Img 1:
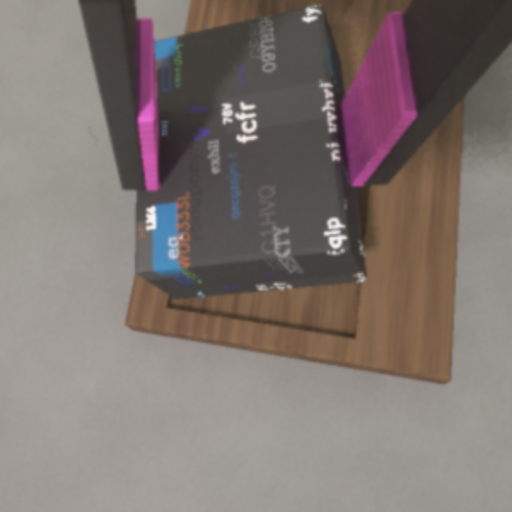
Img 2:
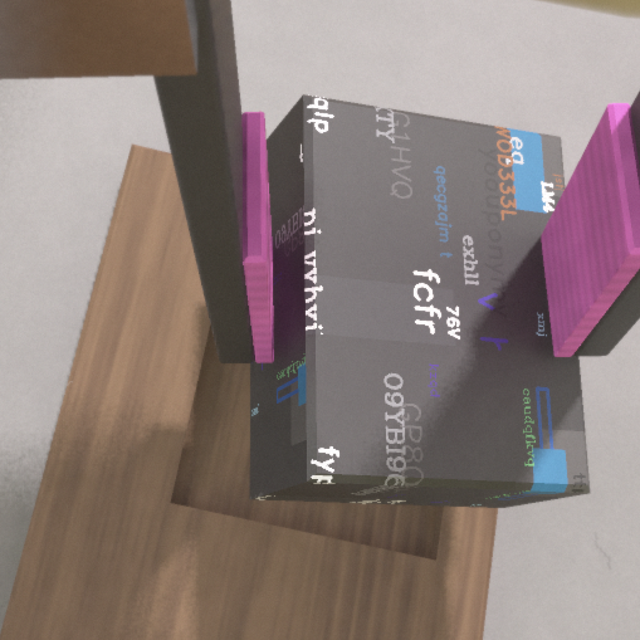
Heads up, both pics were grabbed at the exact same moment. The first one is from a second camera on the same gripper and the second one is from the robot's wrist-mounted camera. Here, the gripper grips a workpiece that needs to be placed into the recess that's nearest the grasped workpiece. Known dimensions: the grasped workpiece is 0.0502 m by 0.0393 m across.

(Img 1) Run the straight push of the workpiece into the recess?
Not yet. Swing the workpiece's upper end 11° to the right and 4° toward the viewer, pivoting on its lower end. Twist it 12° clockwise, as seen from its upper end. Then slide it straight in.
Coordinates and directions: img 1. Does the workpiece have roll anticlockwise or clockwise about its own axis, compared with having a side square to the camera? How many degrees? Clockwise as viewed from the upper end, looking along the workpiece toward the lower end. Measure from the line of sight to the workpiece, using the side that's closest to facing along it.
clockwise, 29°
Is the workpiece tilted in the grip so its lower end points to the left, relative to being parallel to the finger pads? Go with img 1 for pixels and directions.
no
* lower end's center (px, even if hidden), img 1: (261, 177)
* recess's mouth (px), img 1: (273, 210)
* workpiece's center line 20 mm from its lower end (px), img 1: (235, 139)
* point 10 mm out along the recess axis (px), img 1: (271, 197)
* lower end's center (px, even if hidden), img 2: (374, 333)
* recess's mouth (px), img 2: (333, 370)
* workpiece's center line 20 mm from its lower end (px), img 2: (437, 297)
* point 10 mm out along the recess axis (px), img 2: (345, 354)
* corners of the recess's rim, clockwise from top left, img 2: (239, 195), (478, 252), (436, 560), (170, 502)
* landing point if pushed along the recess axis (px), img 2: (343, 372)
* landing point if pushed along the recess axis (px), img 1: (267, 209)
